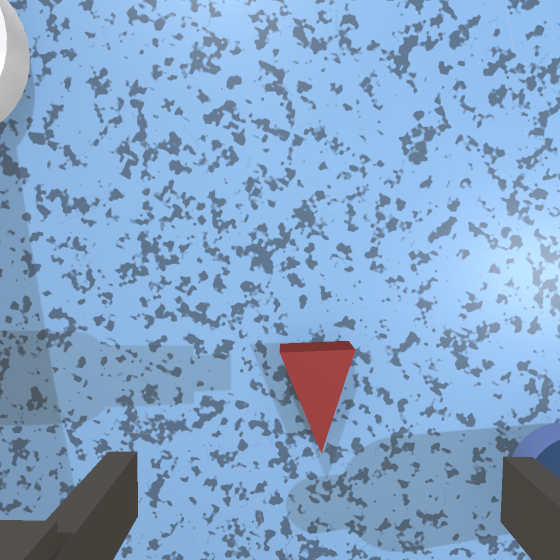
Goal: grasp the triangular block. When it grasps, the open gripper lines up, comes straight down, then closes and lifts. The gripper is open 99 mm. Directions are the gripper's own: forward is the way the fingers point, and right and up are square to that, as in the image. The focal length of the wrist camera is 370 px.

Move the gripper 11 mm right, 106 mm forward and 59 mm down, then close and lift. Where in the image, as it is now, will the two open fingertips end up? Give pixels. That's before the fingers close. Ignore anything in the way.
(231, 470) and (405, 472)

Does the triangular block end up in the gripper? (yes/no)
no
